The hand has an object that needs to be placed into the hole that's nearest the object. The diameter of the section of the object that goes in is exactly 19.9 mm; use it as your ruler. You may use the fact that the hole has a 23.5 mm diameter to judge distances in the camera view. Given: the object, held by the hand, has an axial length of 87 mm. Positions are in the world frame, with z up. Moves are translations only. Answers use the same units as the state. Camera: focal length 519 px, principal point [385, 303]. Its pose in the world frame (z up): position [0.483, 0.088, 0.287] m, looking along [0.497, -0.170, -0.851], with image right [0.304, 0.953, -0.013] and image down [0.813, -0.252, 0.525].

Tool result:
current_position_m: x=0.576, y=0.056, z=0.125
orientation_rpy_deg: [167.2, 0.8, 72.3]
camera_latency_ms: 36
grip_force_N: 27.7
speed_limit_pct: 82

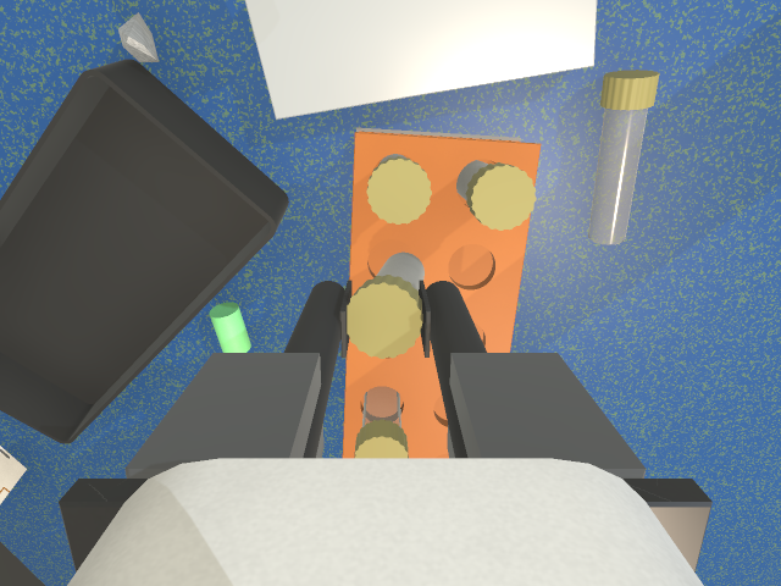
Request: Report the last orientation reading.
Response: [167.2, 0.8, 72.3]

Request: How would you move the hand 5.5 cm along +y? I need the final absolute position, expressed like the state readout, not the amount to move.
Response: x=0.576, y=0.111, z=0.125
